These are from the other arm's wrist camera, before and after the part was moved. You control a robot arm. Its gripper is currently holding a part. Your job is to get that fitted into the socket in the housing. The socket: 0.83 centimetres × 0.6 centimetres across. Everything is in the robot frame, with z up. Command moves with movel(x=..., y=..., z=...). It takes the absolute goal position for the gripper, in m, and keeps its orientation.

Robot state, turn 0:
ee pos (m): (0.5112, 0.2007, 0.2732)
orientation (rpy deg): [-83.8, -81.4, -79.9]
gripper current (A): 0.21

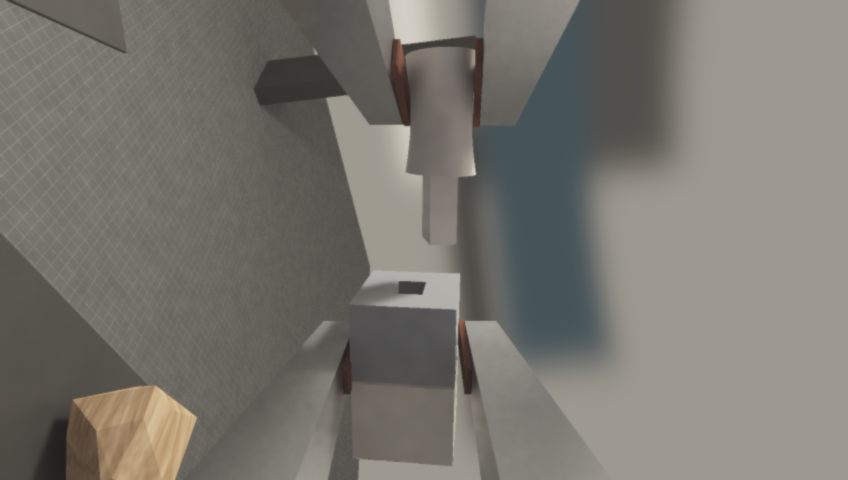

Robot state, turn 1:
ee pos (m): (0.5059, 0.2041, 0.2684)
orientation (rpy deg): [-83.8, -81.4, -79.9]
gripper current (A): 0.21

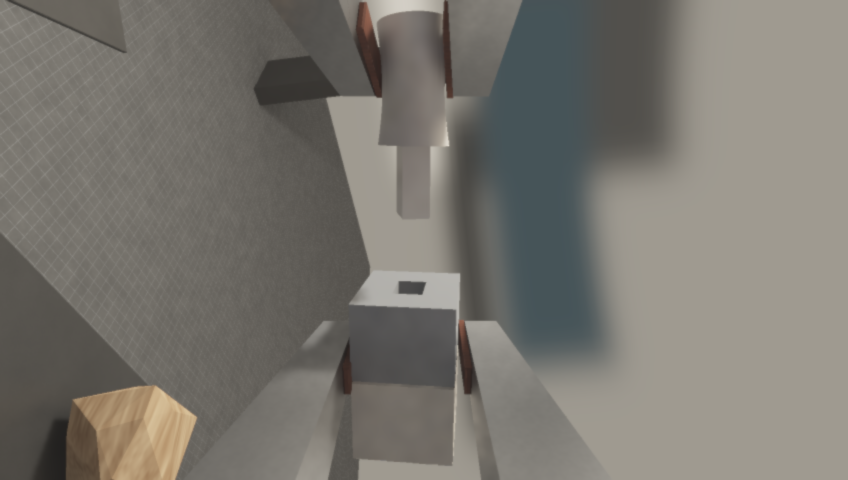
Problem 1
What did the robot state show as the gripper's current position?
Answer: (0.5059, 0.2041, 0.2684)
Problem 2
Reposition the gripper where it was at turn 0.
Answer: movel(x=0.5112, y=0.2007, z=0.2732)
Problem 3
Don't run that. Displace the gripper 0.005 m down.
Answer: movel(x=0.5059, y=0.2041, z=0.2634)
